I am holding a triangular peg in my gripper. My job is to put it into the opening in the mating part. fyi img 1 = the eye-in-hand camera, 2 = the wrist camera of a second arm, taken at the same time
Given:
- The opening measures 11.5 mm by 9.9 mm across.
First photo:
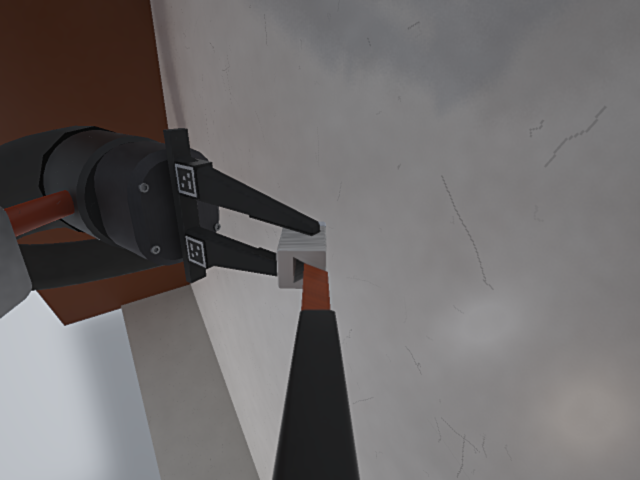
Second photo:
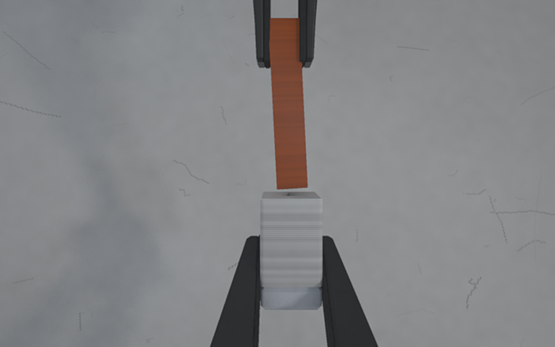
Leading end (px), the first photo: [313, 273]
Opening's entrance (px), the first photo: [301, 270]
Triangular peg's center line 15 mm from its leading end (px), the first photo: [313, 293]
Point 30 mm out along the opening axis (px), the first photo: [297, 317]
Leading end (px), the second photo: [290, 188]
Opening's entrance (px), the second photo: [290, 194]
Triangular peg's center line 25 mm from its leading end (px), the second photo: [286, 106]
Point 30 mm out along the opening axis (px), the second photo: [290, 92]
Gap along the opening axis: 1.6 mm
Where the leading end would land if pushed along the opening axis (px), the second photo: [290, 193]
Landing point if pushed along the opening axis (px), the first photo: [313, 271]
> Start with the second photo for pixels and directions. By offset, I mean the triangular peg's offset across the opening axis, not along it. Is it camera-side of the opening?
No.
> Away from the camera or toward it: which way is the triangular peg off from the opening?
away
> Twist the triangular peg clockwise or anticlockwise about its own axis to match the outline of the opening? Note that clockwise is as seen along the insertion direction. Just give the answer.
Clockwise
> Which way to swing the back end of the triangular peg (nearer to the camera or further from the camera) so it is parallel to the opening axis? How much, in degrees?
0 degrees
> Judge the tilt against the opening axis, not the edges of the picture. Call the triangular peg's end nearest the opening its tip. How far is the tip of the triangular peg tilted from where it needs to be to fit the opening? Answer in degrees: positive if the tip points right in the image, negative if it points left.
+3°
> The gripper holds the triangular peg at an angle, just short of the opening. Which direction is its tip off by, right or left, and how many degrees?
Right, 3 degrees
